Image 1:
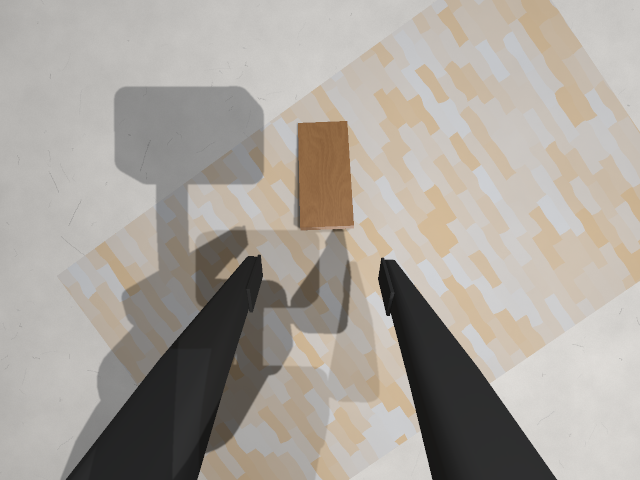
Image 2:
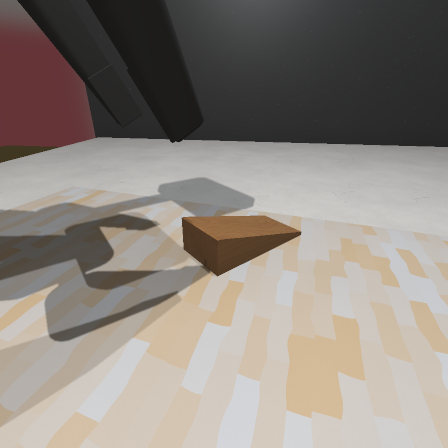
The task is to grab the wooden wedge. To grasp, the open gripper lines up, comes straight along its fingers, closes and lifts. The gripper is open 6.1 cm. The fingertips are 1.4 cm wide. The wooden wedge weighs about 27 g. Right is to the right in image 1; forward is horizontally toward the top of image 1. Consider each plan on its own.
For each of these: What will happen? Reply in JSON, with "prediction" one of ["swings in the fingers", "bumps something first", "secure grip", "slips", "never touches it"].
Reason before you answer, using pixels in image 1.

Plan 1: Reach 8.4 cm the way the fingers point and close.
Open fingertips: (282, 199) and (362, 200)
Their height above the table: 1.1 cm
Way in: clear.
The fingers overlap it by 1.9 cm from their tips.
Width at the pads: 3.8 cm
Once gripped, the pads press on it head-on.
Weight: about 27 g
Center of mass: (325, 189)
The pads can hold that.
Answer: {"prediction": "secure grip"}

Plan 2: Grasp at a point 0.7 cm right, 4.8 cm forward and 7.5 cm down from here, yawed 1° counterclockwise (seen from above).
Open fingertips: (290, 192) and (370, 193)
Their height above the table: 0.9 cm
Way in: clear.
The fingers overlap it by 1.9 cm from their tips.
Width at the pads: 3.8 cm
Once gripped, the pads press on it head-on.
Weight: about 27 g
Center of mass: (325, 189)
The pads can hold that.
Answer: {"prediction": "secure grip"}

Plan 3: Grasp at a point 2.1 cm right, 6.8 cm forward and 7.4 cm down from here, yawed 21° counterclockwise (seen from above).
Open fingertips: (310, 179) and (386, 152)
Their height above the table: 1.0 cm
Way in: a finger hits the wooden wedge at (314, 193).
Answer: {"prediction": "bumps something first"}

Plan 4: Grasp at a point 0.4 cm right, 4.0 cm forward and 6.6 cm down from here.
Open fingertips: (285, 200) and (368, 202)
Their height above the table: 1.8 cm
Way in: clear.
The fingers overlap it by 1.0 cm from their tips.
Width at the pads: 3.8 cm
Once gripped, the pads press on it about 5° from head-on.
Weight: about 27 g
Center of mass: (325, 189)
The pads can hold that.
Answer: {"prediction": "secure grip"}

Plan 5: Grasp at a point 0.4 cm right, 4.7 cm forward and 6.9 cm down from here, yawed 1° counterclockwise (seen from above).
Open fingertips: (285, 192) and (367, 193)
Their height above the table: 1.5 cm
Way in: clear.
The fingers overlap it by 1.1 cm from their tips.
Width at the pads: 3.8 cm
Once gripped, the pads press on it head-on.
Weight: about 27 g
Center of mass: (325, 189)
The pads can hold that.
Answer: {"prediction": "secure grip"}

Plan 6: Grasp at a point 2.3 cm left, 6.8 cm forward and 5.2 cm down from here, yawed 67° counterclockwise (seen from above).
Open fingertips: (268, 198) and (305, 117)
Their height above the table: 3.1 cm
Way in: clear.
Between the pads: nothing. They close 1.6 cm to the side of it.
Answer: {"prediction": "never touches it"}

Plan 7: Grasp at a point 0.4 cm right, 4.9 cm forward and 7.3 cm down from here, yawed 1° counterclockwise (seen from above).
Open fingertips: (285, 190) and (365, 190)
Their height above the table: 1.0 cm
Way in: clear.
The fingers overlap it by 1.7 cm from their tips.
Width at the pads: 3.8 cm
Once gripped, the pads press on it head-on.
Weight: about 27 g
Center of mass: (325, 189)
The pads can hold that.
Answer: {"prediction": "secure grip"}

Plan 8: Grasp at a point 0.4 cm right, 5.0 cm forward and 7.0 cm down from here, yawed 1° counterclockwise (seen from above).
Open fingertips: (286, 189) and (367, 189)
Their height above the table: 1.3 cm
Way in: clear.
The fingers overlap it by 1.2 cm from their tips.
Width at the pads: 3.8 cm
Once gripped, the pads press on it head-on.
Weight: about 27 g
Center of mass: (325, 189)
The pads can hold that.
Answer: {"prediction": "secure grip"}
